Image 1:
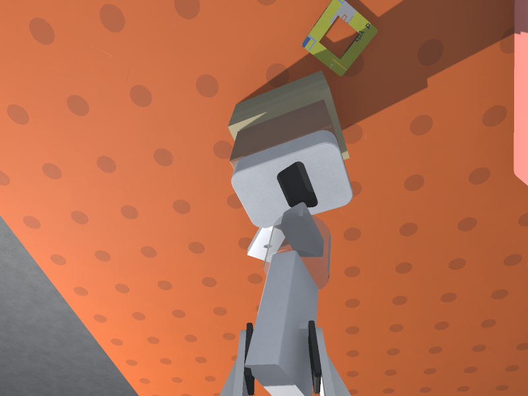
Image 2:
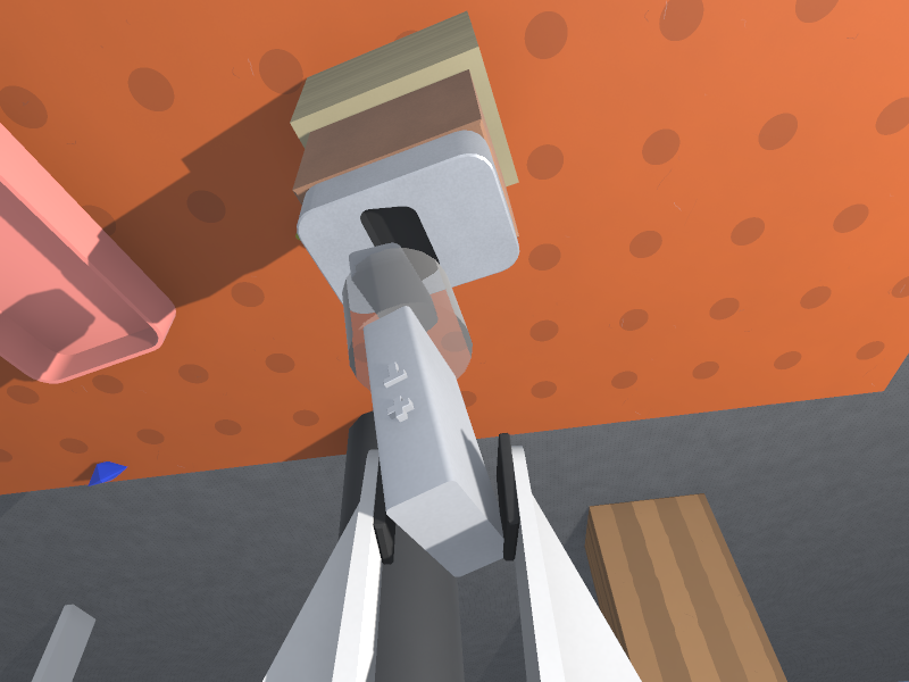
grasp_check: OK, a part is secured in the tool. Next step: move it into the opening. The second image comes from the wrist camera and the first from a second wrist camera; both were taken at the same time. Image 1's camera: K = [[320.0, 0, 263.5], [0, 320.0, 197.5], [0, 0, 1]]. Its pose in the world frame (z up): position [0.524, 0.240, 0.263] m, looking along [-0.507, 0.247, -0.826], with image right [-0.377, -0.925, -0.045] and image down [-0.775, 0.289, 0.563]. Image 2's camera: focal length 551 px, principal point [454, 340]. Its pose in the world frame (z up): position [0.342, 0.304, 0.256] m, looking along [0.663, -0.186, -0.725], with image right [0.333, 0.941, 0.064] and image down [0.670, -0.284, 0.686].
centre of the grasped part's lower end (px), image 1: [302, 224]
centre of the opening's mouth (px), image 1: [296, 188]
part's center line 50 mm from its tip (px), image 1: [290, 312]
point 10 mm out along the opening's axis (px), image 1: [297, 198]
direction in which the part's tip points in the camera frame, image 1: [0.19, -0.61, 0.77]
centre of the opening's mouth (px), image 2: [403, 246]
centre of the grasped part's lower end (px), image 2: [394, 280]
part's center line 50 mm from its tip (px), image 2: [426, 416]
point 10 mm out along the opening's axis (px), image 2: [403, 265]
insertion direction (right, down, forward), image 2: [-0.06, -0.69, 0.72]
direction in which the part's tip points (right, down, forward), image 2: [-0.21, -0.62, 0.75]
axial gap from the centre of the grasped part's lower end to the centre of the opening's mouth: 25.0 mm
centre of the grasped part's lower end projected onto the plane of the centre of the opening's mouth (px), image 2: [395, 230]
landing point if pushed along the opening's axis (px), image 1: [300, 196]
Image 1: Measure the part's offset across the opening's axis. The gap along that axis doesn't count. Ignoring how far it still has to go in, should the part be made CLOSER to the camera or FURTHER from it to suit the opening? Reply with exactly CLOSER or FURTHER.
CLOSER
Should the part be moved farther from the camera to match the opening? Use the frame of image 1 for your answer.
No
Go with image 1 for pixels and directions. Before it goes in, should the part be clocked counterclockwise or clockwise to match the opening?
clockwise
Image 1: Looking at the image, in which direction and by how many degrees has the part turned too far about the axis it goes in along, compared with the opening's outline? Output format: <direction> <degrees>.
counterclockwise 4
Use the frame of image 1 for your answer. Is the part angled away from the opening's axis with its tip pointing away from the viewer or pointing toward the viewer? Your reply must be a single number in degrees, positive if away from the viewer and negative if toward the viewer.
-3
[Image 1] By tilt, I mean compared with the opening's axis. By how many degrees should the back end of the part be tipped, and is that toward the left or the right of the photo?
9°, toward the right.
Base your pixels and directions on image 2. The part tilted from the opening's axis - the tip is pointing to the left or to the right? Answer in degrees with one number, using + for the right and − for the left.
-8
